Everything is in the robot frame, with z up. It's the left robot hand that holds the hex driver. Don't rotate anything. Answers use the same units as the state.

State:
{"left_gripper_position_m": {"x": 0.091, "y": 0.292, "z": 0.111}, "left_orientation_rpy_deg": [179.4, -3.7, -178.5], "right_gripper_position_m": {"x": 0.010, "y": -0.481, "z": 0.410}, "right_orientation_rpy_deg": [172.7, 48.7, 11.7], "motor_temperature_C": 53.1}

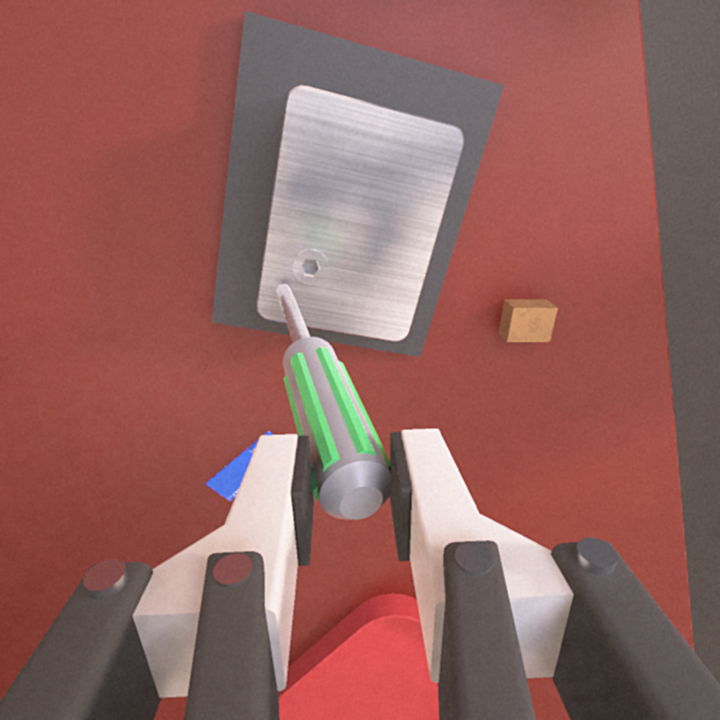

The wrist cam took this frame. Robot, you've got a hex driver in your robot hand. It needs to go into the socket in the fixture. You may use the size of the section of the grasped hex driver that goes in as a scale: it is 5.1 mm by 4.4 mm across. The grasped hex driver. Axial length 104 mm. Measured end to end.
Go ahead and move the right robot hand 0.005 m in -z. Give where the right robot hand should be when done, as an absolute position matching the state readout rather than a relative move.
{"x": 0.010, "y": -0.481, "z": 0.405}
